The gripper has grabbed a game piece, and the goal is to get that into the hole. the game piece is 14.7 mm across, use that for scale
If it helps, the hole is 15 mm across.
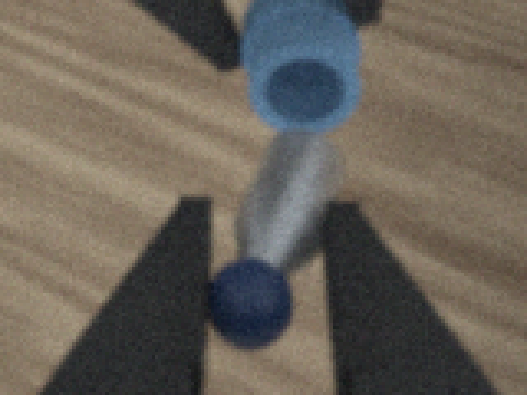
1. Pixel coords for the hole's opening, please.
(304, 91)

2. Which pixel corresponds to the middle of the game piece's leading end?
(305, 159)

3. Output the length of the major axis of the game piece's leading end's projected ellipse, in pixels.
76

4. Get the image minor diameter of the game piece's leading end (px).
56

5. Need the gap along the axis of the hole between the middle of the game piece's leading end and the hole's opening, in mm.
10.9

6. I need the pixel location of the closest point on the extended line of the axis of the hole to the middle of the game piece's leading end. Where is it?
(307, 127)

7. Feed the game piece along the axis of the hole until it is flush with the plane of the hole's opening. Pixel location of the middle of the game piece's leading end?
(302, 122)

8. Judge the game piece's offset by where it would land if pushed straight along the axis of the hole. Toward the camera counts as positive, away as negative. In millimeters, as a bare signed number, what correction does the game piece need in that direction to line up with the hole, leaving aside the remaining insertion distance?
7.4

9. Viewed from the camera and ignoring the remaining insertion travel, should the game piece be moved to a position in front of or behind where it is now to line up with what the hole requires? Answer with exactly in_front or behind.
in_front

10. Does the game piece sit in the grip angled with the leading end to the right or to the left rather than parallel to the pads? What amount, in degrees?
17° right

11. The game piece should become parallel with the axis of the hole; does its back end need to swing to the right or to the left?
right

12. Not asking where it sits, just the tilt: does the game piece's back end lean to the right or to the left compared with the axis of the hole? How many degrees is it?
17° left
